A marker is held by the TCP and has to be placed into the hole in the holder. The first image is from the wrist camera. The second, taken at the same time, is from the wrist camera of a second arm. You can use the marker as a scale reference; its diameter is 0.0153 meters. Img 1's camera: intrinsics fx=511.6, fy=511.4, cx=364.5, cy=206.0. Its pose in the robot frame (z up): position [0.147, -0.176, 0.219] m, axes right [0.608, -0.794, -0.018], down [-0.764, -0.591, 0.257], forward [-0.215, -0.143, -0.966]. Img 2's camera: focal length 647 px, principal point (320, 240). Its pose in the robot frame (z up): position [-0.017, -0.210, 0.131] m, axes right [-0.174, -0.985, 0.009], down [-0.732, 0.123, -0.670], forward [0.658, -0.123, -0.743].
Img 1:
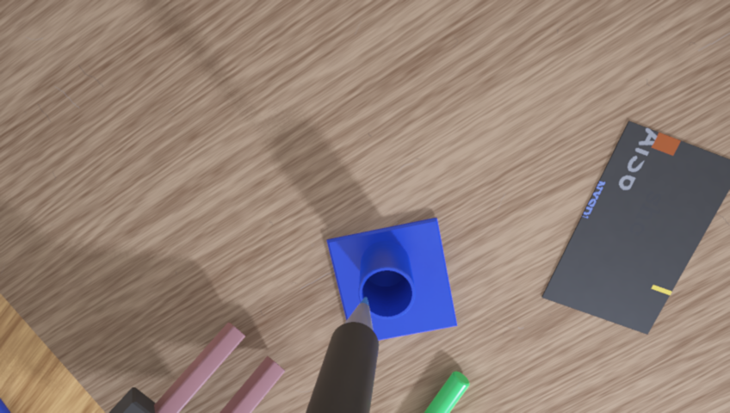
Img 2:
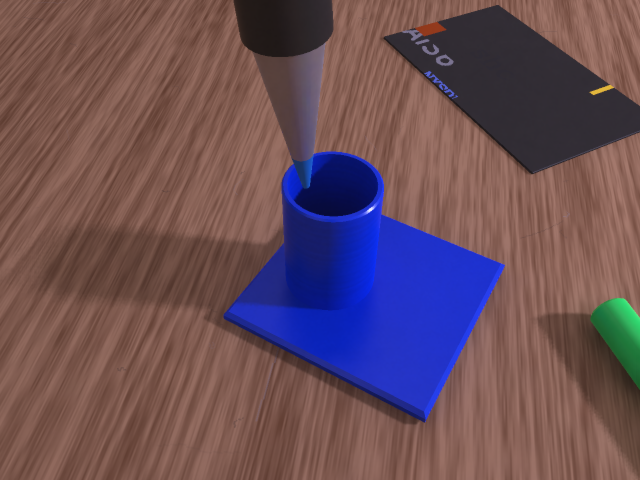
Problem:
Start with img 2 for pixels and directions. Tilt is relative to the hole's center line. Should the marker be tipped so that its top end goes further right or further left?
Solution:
right
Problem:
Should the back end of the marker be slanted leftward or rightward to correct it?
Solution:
It should be slanted rightward.
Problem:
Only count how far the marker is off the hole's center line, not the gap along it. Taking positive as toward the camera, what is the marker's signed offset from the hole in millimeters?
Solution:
+6.1 mm
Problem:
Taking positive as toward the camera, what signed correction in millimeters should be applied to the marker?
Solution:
-6.1 mm
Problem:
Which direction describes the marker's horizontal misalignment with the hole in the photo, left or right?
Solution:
Left
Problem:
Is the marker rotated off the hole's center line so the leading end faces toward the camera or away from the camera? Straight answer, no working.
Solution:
Away
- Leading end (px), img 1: (365, 299)
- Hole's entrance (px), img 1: (387, 293)
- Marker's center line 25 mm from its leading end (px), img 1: (358, 328)
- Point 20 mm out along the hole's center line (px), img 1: (388, 317)
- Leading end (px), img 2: (306, 185)
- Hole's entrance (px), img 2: (332, 183)
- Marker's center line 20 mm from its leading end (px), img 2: (296, 107)
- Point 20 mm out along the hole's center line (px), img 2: (335, 108)
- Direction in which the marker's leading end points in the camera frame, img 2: [0.07, 0.64, 0.76]
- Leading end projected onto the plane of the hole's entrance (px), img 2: (306, 203)
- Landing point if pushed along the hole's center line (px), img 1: (365, 293)
